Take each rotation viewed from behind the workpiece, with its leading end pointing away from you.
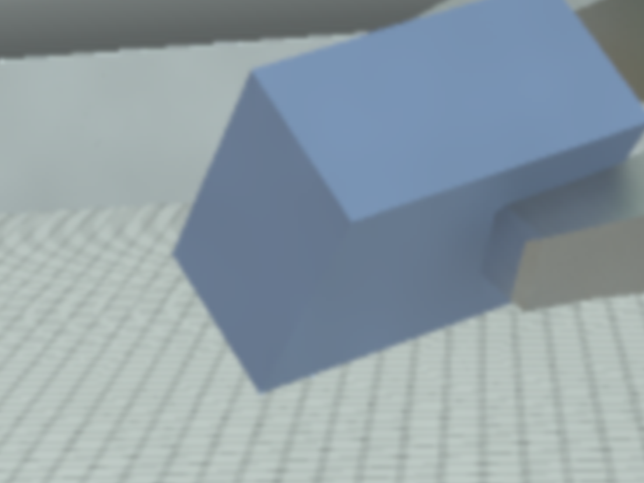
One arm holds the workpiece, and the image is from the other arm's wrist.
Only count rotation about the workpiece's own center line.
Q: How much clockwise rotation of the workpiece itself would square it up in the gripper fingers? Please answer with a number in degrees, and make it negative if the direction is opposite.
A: +18
